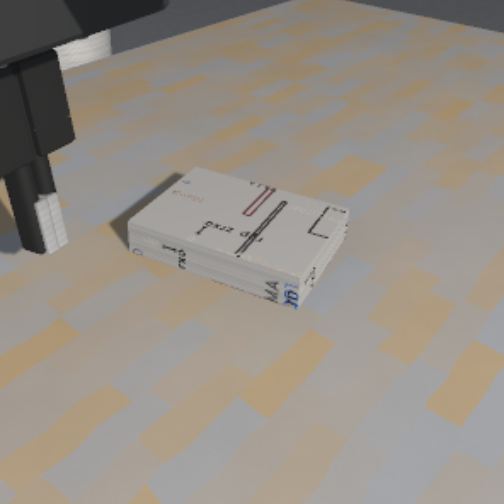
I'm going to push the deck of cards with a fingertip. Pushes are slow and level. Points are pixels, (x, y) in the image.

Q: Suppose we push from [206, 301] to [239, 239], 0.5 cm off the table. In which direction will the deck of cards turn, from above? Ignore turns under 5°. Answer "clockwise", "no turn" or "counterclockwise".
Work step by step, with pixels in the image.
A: In the image, it goes mostly up.
The center of mass is at [240, 230]. Projected to the push's height, it's at [240, 237].
The push's line passes through the center of mass.
Pushing up, through the center of mass, slides it with almost no turn.
Answer: no turn
